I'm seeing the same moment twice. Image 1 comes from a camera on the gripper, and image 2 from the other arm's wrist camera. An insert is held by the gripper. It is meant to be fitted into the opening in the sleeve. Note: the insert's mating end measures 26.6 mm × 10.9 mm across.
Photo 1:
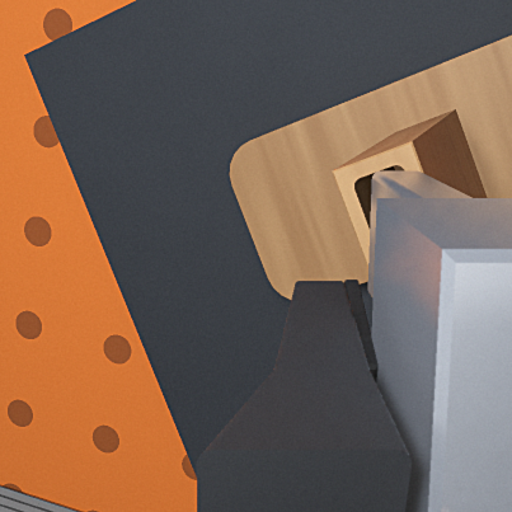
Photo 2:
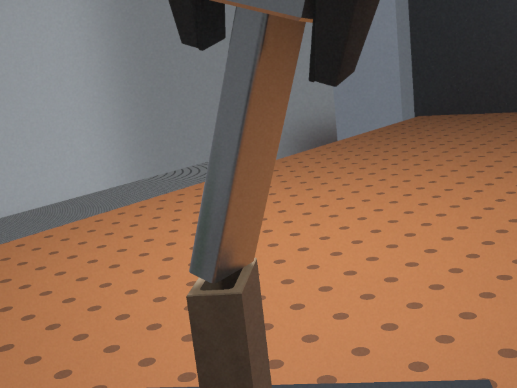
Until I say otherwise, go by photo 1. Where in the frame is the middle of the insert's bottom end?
[395, 234]

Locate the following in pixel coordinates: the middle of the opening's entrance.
[398, 231]

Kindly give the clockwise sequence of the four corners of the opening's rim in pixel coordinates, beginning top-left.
[351, 181], [401, 162], [445, 282], [395, 298]

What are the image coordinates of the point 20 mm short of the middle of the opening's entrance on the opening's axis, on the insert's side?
[382, 250]

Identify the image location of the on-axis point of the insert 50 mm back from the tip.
[451, 284]

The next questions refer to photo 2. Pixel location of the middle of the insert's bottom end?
[222, 265]

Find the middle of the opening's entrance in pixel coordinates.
[223, 275]

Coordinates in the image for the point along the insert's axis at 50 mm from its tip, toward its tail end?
[250, 126]

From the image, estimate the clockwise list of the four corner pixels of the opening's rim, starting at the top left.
[216, 262], [246, 260], [232, 289], [198, 290]

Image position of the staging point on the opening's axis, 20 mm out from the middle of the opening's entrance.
[216, 219]

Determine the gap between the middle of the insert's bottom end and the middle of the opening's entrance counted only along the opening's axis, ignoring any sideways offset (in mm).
3 mm

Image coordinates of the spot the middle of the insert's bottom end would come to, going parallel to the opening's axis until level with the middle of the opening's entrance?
[224, 275]

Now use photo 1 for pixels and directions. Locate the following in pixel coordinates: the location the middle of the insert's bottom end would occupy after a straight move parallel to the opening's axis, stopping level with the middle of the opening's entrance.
[398, 231]

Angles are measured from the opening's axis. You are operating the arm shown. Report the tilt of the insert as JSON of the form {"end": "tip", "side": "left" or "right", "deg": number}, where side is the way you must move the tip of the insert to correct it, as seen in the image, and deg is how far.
{"end": "tip", "side": "right", "deg": 19.1}

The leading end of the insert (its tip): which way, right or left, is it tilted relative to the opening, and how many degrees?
Left, 19.1°

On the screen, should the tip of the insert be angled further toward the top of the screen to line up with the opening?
Yes

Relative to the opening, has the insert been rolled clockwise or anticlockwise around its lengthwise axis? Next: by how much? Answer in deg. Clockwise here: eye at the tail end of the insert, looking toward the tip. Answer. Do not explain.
Clockwise, 22.4°

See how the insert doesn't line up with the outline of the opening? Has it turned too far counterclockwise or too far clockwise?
clockwise

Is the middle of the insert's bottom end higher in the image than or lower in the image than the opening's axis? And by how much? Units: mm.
0 mm

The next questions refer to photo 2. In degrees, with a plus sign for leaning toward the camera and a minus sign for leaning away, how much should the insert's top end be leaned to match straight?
-9.8°

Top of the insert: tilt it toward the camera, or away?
Away
